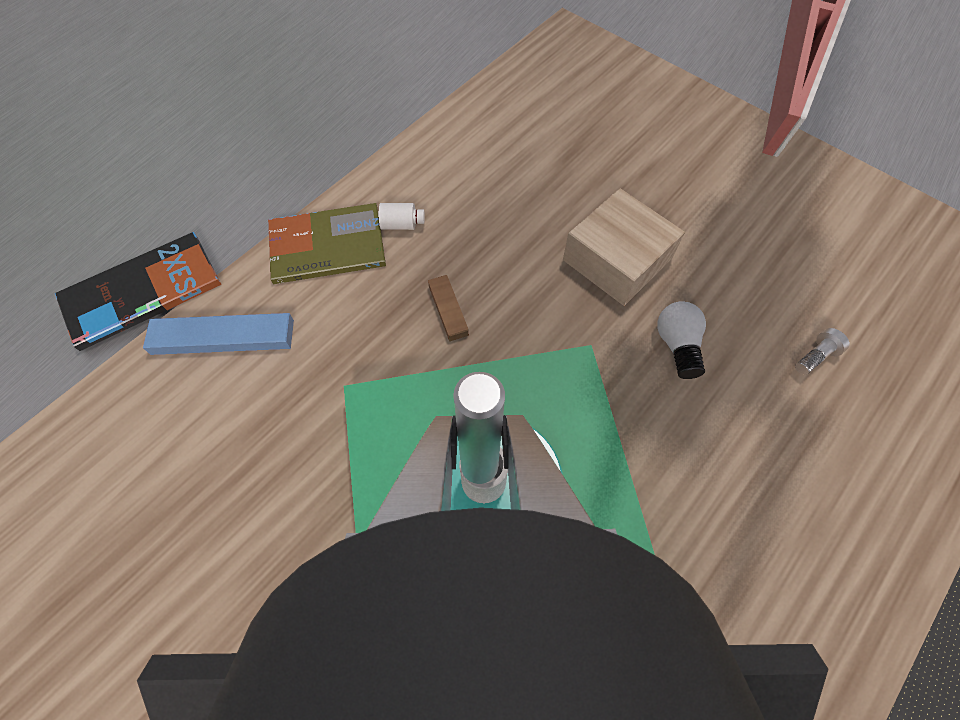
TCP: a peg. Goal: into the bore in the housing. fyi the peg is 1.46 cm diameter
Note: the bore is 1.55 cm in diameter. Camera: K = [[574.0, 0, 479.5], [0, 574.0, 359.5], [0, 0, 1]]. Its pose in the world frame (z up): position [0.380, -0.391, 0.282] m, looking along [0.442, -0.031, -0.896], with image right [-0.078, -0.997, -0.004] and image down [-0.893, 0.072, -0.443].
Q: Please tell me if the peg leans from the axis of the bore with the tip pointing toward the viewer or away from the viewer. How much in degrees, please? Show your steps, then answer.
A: Tip at (479,466)
50 mm back along its center line: (479,421)
If it were straight, that would be at (478,422)
The difference has a component of 0.7 px away from the viewer
At about 3.0 px/mm, that's 0.7 / 3.0 = 0.2 mm
Its back end leans asin(0.2 / 50) = 0° that way
Answer: 0°
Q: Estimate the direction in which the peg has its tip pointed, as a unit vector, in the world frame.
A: [0.00, 0.00, -1.00]
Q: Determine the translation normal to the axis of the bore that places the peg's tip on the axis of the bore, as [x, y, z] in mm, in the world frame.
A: [1.9, -1.9, 0.0]
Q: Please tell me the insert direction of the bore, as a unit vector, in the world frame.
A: [0.00, 0.00, -1.00]
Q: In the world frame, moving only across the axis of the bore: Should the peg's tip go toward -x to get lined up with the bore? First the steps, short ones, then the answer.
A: Move to the right ≈ 1.8 mm, along [-0.07, -1.00, 0.00]
Move away from the viewer ≈ 2.0 mm, along [1.00, -0.07, 0.00]
x: 1.8 × -0.07 + 2.0 × 1.0 = 1.9 mm
Answer: no
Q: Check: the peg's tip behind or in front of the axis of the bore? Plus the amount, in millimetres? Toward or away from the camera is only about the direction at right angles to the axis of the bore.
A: 2.0 mm in front
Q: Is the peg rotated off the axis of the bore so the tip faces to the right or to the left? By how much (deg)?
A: 0°
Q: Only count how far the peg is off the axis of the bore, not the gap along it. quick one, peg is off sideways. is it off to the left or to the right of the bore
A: to the left
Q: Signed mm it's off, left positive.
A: 1.8 mm
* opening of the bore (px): (484,464)
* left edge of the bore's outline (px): (464,464)
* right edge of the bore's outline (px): (503,464)
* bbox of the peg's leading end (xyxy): [464, 452, 494, 481]
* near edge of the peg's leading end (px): (479,481)
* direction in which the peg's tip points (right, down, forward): [0.00, 0.45, 0.89]
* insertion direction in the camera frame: [0.00, 0.44, 0.90]
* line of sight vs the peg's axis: 16°
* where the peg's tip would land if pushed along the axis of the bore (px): (479,469)
